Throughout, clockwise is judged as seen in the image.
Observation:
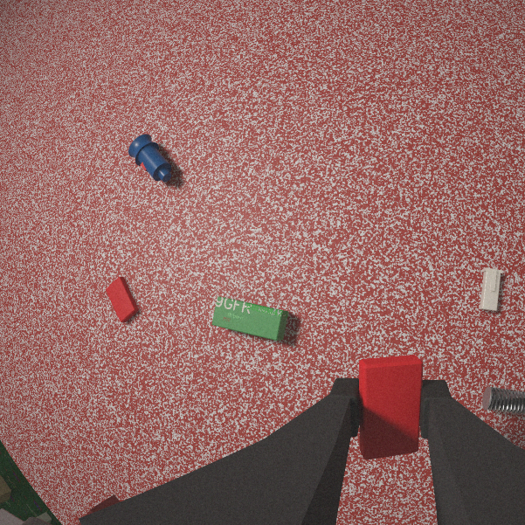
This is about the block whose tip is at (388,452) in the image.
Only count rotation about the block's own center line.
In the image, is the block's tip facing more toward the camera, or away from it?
away
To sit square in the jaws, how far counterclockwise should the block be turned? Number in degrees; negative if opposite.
-18
